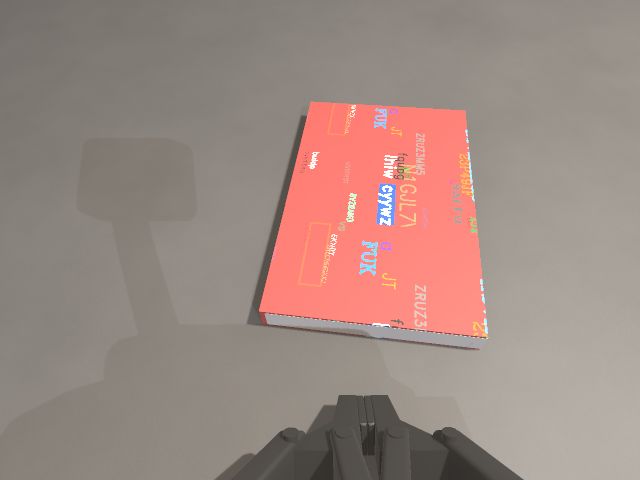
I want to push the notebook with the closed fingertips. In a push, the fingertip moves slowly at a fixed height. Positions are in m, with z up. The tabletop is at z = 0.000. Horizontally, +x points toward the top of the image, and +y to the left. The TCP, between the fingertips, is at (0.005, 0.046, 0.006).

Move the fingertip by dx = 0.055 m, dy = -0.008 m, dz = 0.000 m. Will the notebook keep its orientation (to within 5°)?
Yes.

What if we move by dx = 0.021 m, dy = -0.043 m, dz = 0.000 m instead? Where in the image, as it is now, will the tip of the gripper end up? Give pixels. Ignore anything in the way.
(477, 349)

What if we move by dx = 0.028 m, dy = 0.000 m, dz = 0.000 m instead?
(358, 333)
